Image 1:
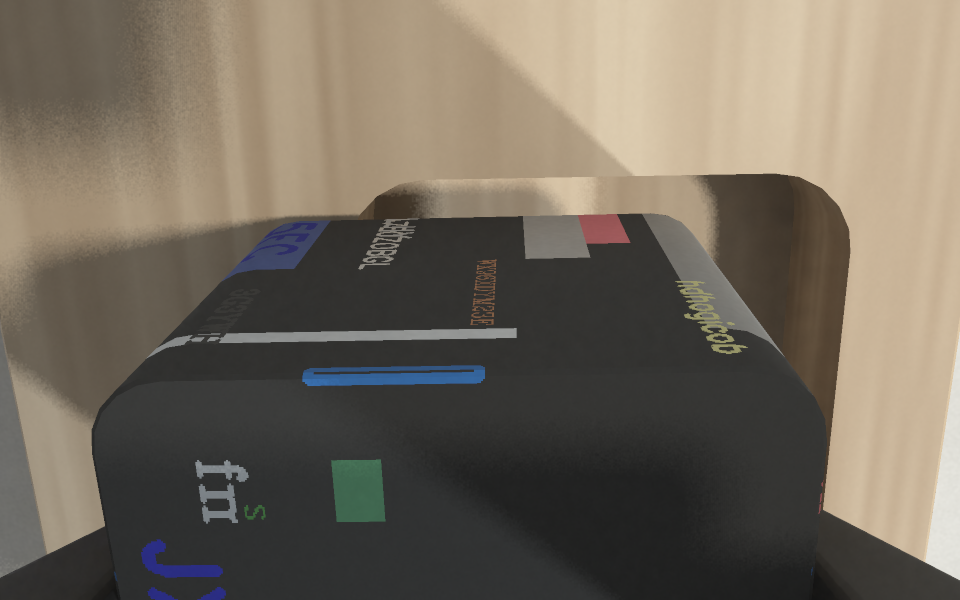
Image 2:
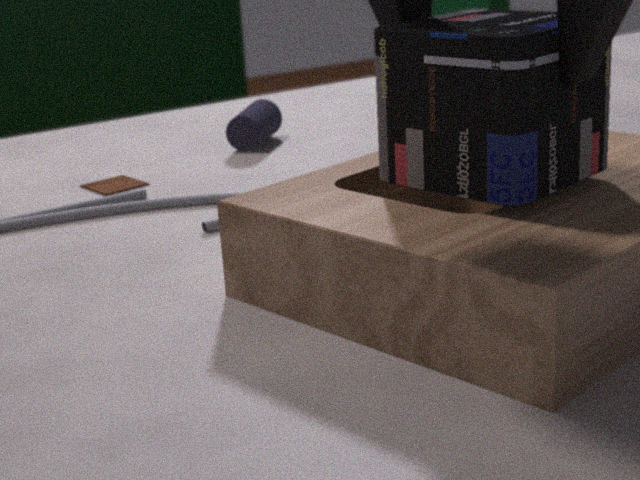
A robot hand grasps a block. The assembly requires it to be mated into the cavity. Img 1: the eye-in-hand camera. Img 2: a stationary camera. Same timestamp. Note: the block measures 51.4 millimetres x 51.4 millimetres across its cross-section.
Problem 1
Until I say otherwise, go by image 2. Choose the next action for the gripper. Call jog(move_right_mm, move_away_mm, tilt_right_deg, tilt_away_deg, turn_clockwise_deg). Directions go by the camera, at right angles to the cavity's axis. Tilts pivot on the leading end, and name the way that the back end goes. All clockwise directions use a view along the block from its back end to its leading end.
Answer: jog(-11.2, 8.6, 0, 0, 0)
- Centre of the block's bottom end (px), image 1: (480, 422)
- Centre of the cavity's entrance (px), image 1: (594, 410)
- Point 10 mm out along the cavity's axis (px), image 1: (601, 448)
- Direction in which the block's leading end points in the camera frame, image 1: [0.03, -0.32, 0.95]
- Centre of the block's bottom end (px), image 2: (492, 173)
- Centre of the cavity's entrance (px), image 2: (455, 177)
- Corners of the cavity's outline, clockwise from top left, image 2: (321, 184), (440, 145), (590, 169), (476, 217)
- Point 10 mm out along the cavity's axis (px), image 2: (455, 145)
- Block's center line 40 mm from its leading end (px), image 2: (492, 38)
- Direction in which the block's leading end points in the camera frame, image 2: [0.06, 0.94, 0.32]
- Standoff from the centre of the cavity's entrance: 0.003 m
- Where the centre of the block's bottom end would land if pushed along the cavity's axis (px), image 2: (492, 184)
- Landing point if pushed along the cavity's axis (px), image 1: (481, 410)
